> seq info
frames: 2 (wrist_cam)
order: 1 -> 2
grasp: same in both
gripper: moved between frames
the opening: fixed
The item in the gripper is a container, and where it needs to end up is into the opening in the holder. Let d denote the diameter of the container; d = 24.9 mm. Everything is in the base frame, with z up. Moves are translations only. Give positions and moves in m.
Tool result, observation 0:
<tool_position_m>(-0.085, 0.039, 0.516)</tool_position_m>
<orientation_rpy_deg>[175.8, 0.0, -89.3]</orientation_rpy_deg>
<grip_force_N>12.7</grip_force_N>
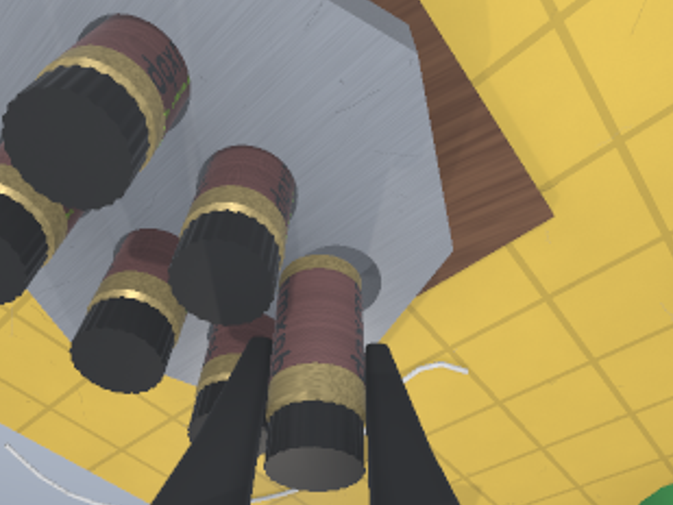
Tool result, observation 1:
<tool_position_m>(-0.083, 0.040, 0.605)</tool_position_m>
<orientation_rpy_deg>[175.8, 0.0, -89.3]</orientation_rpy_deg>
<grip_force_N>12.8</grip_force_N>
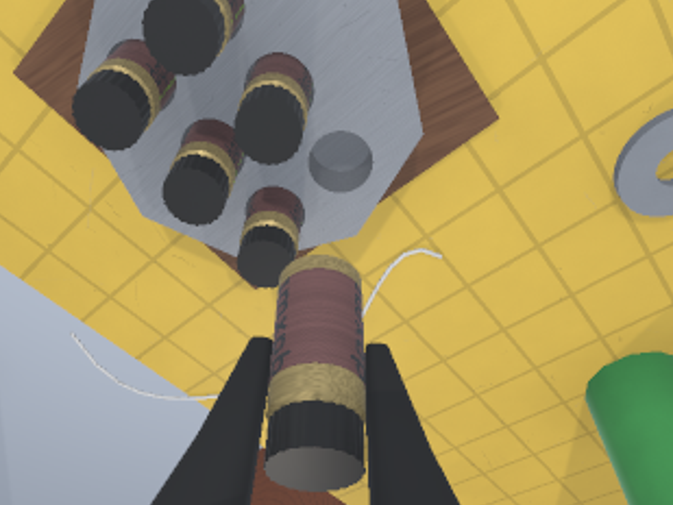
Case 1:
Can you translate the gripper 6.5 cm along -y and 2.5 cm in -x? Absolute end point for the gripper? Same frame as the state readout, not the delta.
(-0.108, -0.025, 0.605)
